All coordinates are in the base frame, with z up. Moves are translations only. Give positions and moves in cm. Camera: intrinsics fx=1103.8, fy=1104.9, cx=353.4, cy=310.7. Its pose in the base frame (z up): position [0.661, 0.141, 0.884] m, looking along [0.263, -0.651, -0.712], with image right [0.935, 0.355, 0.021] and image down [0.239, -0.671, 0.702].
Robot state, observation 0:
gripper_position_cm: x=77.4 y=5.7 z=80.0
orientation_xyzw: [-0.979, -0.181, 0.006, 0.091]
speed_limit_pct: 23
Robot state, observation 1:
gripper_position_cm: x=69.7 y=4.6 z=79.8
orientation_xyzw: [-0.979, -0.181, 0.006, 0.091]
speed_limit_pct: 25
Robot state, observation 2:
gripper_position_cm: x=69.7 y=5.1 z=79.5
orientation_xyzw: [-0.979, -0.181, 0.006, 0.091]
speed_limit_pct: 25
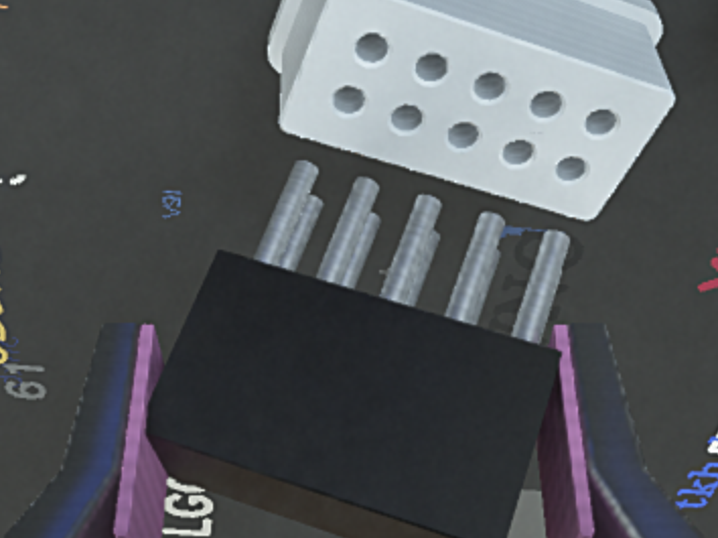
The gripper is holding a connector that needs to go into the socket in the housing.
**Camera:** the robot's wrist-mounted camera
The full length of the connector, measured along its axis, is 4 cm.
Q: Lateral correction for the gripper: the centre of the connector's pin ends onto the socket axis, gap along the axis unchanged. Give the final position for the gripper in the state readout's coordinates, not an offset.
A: x=70.1 y=6.0 z=79.5
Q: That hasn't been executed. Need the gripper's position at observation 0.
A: x=77.4 y=5.7 z=80.0
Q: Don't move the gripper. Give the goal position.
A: x=69.7 y=5.1 z=79.5
